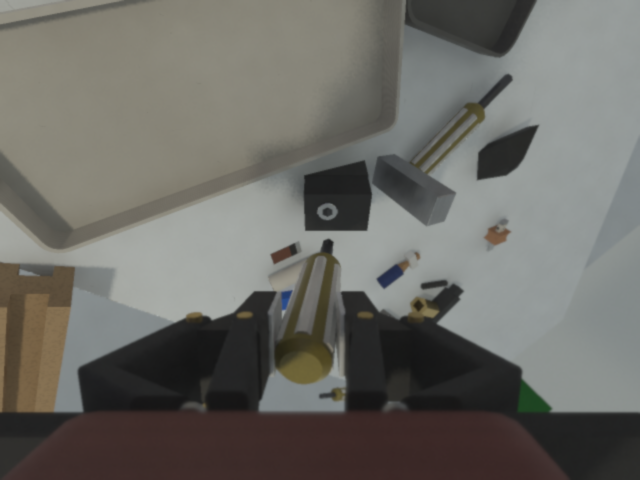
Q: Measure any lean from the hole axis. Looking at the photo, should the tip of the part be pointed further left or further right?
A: It should be pointed further left.

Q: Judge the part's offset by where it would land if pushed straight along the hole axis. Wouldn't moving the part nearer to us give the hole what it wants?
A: Yes

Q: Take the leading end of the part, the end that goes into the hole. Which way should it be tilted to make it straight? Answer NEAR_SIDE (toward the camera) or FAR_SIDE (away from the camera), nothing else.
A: NEAR_SIDE
